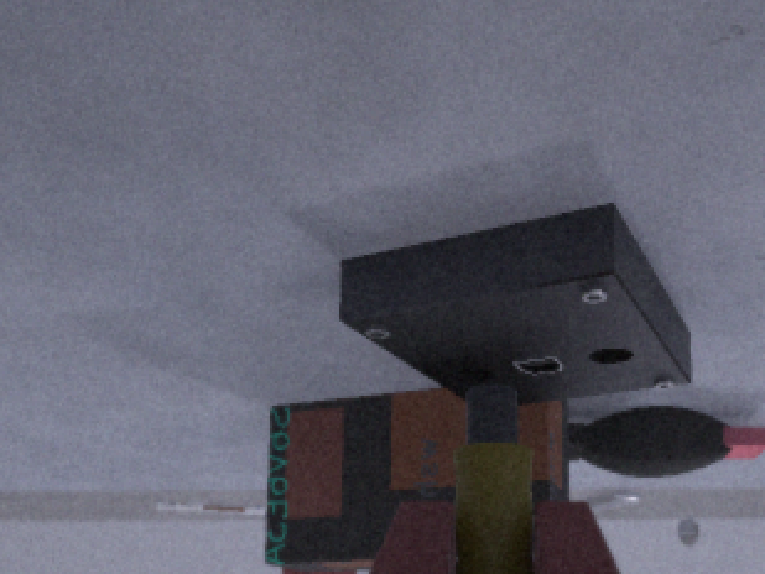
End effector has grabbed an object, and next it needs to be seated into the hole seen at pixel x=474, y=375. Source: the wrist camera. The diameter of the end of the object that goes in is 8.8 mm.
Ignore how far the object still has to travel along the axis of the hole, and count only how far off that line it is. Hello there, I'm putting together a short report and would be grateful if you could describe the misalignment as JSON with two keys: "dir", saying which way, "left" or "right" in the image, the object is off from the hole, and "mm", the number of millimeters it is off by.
{"dir": "right", "mm": 4}
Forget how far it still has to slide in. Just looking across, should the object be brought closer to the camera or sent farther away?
farther away
